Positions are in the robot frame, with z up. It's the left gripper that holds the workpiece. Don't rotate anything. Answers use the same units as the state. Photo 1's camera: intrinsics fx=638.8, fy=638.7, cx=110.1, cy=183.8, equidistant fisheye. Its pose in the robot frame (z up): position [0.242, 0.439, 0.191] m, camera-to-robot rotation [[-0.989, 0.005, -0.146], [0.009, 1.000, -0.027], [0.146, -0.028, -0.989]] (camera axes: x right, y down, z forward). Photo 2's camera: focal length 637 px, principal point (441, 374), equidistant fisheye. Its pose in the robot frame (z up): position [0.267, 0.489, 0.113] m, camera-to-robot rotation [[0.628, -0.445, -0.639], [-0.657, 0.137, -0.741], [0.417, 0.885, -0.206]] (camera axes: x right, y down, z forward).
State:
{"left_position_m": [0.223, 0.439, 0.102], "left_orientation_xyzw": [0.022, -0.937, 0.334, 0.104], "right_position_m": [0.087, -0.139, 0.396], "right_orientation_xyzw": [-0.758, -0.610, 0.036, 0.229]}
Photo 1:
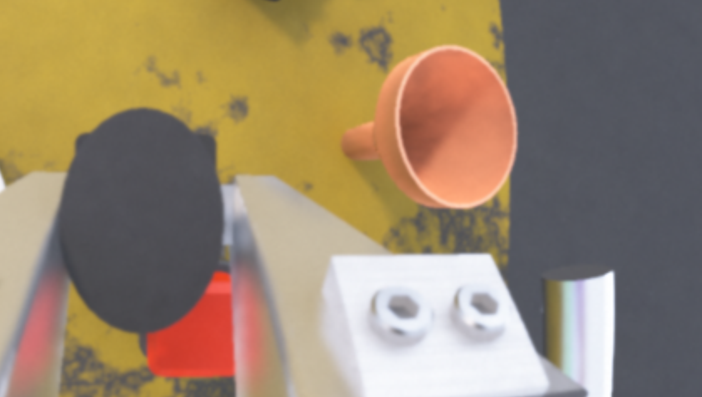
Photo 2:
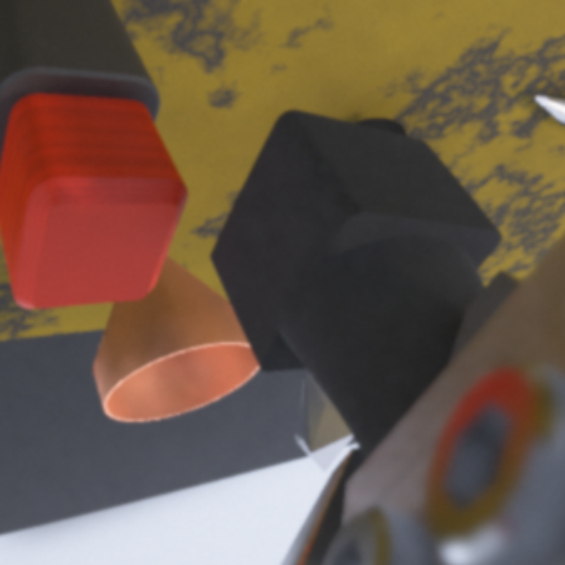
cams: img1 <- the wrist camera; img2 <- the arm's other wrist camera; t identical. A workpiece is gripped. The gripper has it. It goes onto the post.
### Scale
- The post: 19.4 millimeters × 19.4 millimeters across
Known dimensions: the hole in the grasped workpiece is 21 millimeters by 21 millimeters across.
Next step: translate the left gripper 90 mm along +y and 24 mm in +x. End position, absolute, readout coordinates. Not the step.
[0.247, 0.529, 0.102]

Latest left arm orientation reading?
[0.022, -0.937, 0.334, 0.104]

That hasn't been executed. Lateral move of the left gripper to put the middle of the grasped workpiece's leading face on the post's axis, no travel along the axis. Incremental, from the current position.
[-0.010, 0.026, 0.002]
